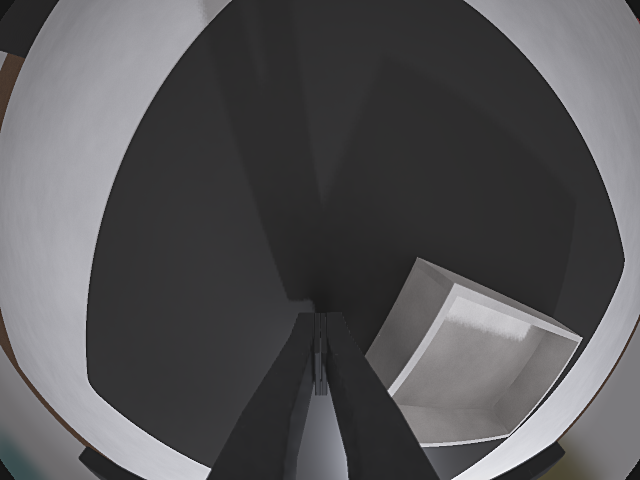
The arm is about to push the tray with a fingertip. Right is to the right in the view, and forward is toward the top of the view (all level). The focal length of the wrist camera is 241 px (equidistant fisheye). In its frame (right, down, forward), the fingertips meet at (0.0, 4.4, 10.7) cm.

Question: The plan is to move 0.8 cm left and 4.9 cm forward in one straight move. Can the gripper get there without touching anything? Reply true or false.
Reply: true
